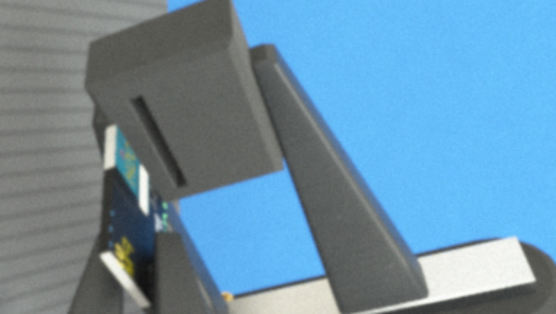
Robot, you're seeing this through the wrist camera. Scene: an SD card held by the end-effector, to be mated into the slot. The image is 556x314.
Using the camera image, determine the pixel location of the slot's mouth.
(160, 145)
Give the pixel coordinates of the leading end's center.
(137, 168)
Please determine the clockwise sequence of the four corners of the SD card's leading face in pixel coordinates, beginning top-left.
(106, 127), (116, 124), (166, 205), (157, 208)
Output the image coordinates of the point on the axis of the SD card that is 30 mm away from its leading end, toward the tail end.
(136, 285)
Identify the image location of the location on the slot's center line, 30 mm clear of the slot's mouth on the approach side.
(158, 263)
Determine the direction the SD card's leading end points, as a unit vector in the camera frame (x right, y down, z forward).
[0.02, -0.75, 0.66]
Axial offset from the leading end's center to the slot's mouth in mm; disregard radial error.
0.5 mm
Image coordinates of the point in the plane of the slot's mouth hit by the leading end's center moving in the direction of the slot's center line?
(138, 166)
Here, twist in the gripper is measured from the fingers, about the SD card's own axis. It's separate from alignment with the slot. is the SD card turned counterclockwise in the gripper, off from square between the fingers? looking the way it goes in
yes
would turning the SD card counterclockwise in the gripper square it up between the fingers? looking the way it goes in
no
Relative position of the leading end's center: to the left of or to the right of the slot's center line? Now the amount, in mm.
Left, 4.2 mm
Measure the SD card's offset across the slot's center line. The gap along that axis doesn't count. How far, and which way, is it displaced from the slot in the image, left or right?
4.2 mm left
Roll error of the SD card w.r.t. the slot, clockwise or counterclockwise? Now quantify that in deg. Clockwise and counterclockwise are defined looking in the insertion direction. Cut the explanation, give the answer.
Counterclockwise, 1.8°
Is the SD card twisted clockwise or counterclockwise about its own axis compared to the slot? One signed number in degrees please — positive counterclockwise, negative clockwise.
1.8
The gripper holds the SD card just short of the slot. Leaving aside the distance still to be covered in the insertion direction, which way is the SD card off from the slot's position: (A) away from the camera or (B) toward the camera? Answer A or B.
A
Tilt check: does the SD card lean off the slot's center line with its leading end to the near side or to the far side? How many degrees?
Far side, 0.5°
